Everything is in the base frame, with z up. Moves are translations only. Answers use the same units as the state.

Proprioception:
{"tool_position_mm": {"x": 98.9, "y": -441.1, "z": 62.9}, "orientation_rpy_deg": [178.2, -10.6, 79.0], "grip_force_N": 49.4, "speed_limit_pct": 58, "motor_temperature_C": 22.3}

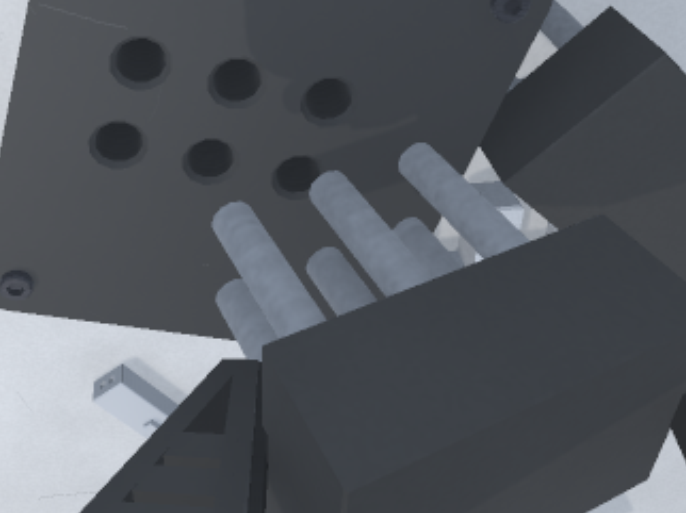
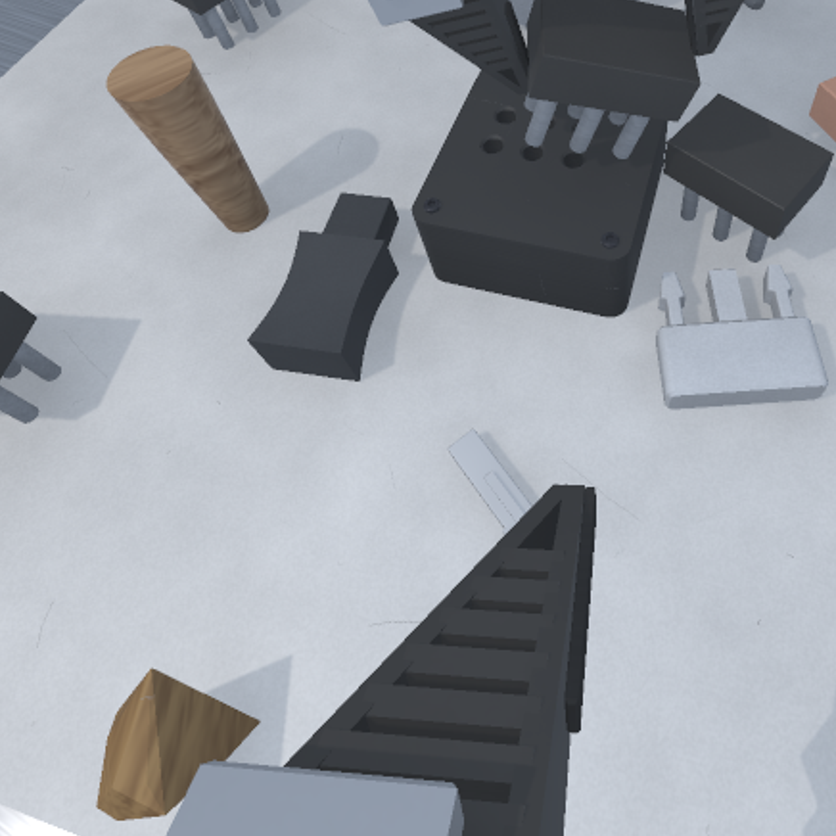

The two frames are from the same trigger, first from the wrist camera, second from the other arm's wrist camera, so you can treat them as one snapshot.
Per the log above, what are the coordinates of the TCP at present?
{"x": 98.9, "y": -441.1, "z": 62.9}
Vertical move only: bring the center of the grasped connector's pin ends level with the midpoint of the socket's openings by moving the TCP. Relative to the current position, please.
{"x": 0.0, "y": 0.0, "z": -10.7}
